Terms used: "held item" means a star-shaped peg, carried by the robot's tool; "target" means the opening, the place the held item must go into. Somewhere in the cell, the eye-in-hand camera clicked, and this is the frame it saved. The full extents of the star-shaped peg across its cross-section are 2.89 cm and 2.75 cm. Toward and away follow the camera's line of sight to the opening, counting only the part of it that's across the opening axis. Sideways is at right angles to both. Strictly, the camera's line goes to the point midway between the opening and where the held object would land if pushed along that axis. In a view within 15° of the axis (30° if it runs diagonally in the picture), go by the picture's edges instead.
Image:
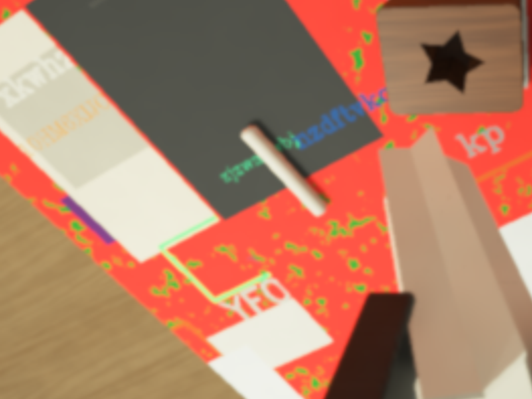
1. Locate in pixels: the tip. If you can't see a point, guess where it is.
(420, 169)
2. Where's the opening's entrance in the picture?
(450, 63)
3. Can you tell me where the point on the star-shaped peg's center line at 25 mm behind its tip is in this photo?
(431, 204)
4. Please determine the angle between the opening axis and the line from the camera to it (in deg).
19
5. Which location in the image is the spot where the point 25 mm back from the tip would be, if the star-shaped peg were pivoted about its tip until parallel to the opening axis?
(406, 210)
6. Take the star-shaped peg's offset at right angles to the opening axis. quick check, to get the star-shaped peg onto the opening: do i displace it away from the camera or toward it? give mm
toward the camera, 4.2 mm
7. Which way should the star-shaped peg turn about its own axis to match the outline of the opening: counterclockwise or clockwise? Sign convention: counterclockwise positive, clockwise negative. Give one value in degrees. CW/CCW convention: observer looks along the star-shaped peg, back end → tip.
1
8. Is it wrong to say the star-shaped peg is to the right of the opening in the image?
No
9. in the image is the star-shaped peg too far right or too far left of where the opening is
too far right
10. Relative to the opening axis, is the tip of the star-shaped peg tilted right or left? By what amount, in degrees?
14 degrees left
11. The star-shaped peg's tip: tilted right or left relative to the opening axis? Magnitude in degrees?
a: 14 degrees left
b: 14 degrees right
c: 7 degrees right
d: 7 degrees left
a
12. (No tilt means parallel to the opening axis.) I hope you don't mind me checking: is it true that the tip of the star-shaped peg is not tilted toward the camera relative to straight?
Yes
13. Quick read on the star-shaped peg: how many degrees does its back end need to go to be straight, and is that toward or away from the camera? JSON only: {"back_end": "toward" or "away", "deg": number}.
{"back_end": "away", "deg": 9}
